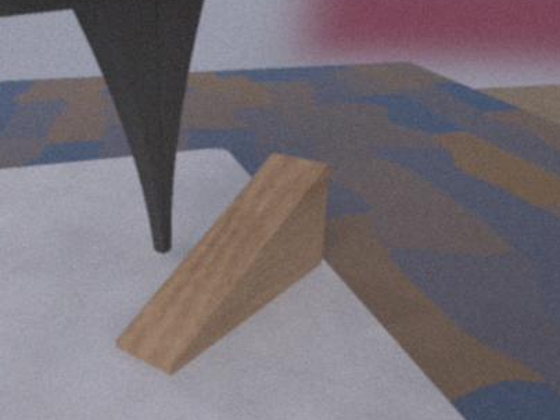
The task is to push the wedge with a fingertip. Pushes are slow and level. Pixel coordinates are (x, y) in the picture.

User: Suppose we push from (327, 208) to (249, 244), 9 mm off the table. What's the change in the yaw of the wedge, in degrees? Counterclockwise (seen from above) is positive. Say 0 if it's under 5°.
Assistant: 10
